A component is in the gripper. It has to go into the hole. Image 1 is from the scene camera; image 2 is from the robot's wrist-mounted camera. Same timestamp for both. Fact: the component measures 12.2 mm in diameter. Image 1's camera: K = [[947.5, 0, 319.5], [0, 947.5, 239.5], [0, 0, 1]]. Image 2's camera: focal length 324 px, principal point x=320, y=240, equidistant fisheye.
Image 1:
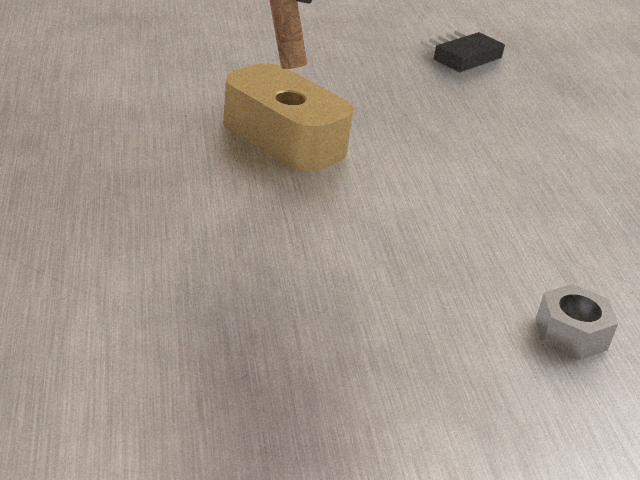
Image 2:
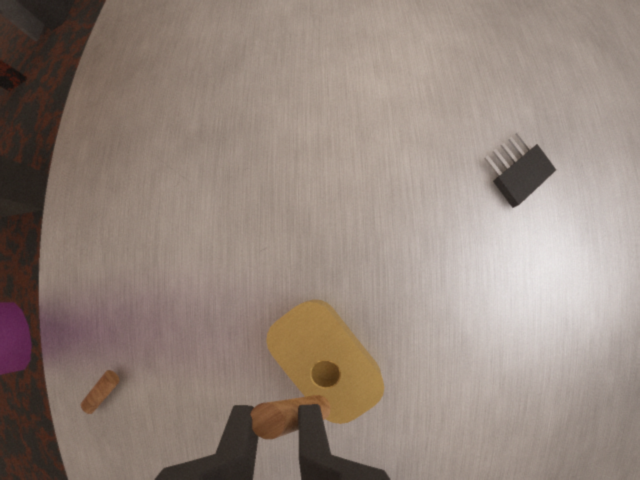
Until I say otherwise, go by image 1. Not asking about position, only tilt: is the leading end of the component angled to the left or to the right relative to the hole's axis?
right
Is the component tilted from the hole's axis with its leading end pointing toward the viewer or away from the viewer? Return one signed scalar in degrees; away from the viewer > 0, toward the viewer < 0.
-13
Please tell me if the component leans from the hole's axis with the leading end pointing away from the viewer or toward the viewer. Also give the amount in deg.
13° toward
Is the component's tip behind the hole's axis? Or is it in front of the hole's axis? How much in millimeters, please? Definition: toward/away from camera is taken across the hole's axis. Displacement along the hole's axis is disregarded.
9.8 mm in front
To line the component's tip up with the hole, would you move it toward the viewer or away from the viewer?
away
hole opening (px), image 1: x=290, y=97
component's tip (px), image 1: x=294, y=65
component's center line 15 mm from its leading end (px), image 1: x=288, y=32
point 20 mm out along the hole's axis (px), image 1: x=294, y=58
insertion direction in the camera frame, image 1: [-0.12, 0.81, 0.57]
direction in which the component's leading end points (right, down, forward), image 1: [0.16, 0.92, 0.37]
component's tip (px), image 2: x=317, y=408
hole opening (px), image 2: x=325, y=374
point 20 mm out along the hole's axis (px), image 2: x=321, y=387
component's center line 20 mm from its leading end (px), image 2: x=299, y=413
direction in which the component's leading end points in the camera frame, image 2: [0.33, 0.38, 0.86]
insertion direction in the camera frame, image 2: [0.11, 0.13, 0.99]
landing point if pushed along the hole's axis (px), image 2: x=322, y=392
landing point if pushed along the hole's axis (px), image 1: x=289, y=107
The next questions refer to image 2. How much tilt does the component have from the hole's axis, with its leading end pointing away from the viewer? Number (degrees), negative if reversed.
11
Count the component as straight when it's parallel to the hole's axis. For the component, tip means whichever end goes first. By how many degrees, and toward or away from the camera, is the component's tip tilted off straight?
11 degrees, away from the camera.
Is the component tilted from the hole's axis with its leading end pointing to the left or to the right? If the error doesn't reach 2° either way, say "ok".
right
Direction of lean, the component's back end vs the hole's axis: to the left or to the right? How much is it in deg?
17° left
